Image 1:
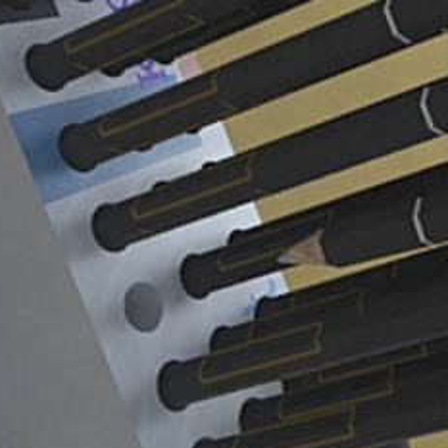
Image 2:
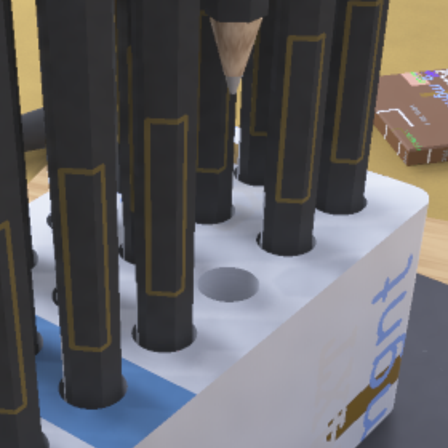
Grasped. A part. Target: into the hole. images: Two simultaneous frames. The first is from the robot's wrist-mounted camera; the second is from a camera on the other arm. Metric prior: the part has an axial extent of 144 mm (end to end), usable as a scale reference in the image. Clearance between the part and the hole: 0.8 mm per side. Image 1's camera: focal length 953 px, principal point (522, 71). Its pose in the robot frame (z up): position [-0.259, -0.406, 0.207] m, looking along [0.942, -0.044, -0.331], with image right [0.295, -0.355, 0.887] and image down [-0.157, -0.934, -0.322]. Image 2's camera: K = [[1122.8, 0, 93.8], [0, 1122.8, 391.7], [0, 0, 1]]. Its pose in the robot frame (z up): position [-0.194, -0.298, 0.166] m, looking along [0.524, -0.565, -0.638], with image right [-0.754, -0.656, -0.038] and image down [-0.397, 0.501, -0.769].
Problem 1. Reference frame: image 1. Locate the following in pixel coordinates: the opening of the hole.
(143, 307)
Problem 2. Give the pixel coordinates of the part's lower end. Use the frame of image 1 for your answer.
(279, 259)
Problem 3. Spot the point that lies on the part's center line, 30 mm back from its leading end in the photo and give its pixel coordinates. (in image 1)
(414, 225)
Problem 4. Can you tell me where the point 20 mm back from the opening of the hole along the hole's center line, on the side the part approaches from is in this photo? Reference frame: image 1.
(218, 283)
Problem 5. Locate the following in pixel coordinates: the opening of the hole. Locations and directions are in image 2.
(228, 284)
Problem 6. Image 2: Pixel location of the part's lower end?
(232, 92)
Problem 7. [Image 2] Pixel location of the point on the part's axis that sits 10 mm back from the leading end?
(235, 27)
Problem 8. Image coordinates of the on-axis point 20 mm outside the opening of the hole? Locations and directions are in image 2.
(233, 181)
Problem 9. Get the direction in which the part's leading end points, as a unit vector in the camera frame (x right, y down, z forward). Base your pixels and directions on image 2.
[0.03, 0.82, 0.58]
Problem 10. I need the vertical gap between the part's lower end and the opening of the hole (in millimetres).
35 mm
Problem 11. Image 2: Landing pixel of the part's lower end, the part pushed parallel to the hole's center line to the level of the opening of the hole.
(224, 285)
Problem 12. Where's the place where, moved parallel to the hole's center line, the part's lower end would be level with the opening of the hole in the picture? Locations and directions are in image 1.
(143, 303)
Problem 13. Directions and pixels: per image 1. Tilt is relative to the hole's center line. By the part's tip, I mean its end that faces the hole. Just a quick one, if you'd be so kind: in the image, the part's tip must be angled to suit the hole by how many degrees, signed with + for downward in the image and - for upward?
+3°
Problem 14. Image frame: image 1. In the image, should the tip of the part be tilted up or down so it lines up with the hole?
down
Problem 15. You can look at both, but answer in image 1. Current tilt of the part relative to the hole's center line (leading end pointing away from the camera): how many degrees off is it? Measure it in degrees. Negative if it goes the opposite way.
-3
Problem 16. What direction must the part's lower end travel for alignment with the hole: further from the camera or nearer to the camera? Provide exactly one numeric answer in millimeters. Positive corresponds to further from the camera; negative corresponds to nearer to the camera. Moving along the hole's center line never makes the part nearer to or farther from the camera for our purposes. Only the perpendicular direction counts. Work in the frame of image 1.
0
